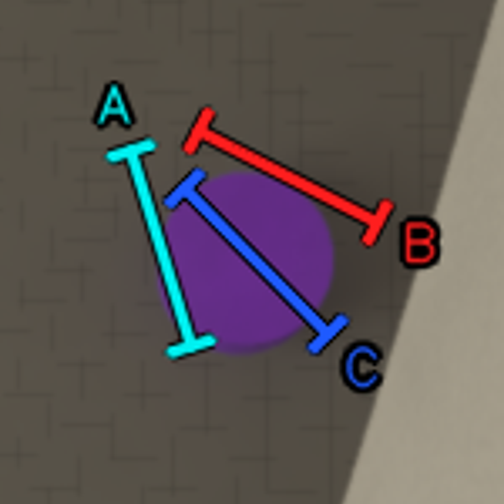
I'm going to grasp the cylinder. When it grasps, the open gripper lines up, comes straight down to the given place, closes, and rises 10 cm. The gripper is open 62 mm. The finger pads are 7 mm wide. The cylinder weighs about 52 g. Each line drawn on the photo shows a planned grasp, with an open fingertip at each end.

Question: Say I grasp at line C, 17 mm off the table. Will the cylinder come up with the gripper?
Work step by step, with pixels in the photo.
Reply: Open fingertips: (184, 188) and (327, 334)
Way in: clear.
The fingers overlap it by 11 mm from their tips.
Width at the pads: 50 mm
Once gripped, the pads press on it head-on.
Weight: about 52 g
Center of mass: (242, 265), 4 mm horizontally from the middle of where it's gripped
The pads can hold that.
Answer: Yes
